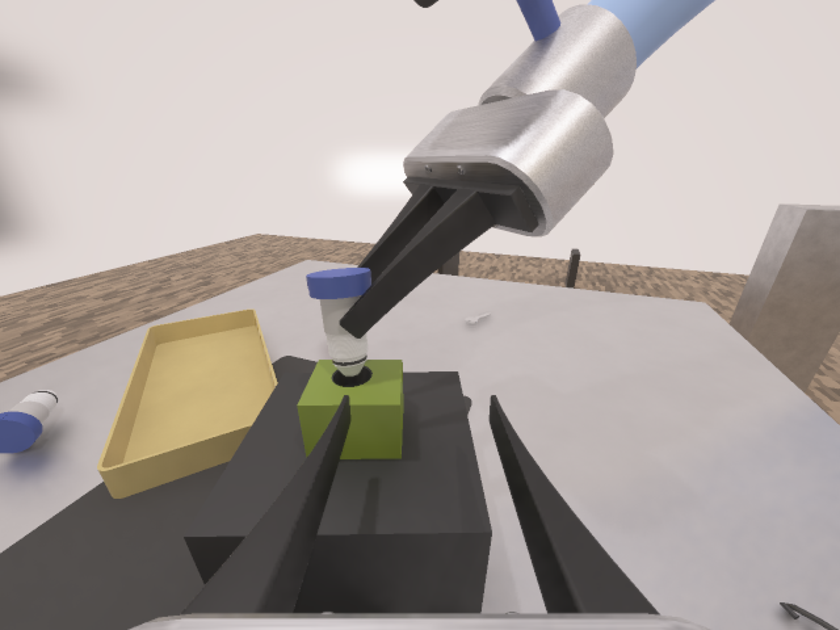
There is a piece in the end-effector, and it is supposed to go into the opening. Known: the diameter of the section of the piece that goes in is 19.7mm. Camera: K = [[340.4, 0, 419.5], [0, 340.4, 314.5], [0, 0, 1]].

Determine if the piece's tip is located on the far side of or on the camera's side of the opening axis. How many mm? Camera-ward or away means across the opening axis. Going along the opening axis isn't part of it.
0 mm
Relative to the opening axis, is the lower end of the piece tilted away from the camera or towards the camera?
Towards
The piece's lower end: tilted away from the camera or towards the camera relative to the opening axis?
Towards
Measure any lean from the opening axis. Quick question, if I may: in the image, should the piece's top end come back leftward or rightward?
It should come back 1.7° rightward.
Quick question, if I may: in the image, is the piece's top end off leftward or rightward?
It is off 1.7° leftward.
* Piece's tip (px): x=351, y=372
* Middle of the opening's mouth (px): x=352, y=375
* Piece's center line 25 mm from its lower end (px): x=346, y=331
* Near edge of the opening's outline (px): x=353, y=386
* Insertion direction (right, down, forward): [0.00, 0.91, 0.41]
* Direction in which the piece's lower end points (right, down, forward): [0.06, 0.96, 0.27]
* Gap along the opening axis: 2 mm
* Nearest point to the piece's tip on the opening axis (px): x=351, y=372
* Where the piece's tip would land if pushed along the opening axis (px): x=351, y=374
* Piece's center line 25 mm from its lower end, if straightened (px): x=348, y=334
